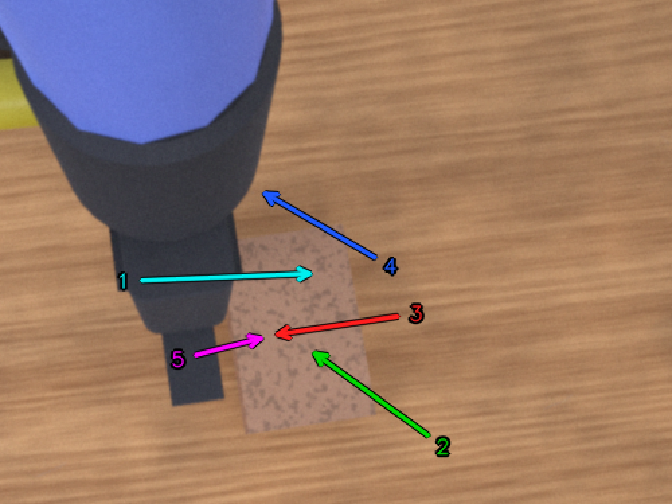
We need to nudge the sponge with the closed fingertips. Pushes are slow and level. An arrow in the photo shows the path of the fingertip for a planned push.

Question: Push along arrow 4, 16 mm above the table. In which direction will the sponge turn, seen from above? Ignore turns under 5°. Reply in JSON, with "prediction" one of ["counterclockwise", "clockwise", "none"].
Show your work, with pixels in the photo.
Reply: The push goes from (374, 257) to (265, 193).
In the photo, it goes mostly left.
The center of mass is at (292, 332).
The push's line passes above the center of mass.
Pushing left, above the center of mass, turns it counterclockwise.
Answer: {"prediction": "counterclockwise"}
